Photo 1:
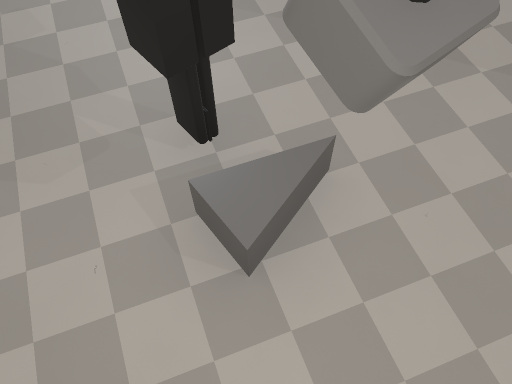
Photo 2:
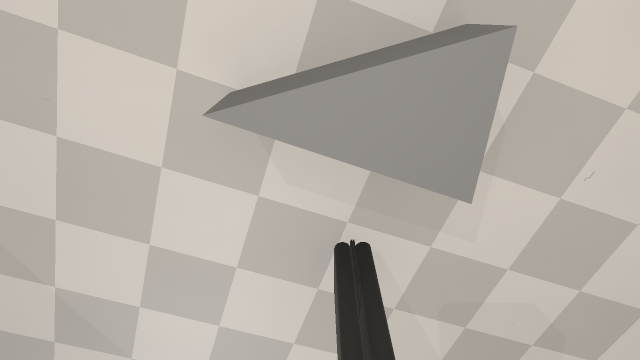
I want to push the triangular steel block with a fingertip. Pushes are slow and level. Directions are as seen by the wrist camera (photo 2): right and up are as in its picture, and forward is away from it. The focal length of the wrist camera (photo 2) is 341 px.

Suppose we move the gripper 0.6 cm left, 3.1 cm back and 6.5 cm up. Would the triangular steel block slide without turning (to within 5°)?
No
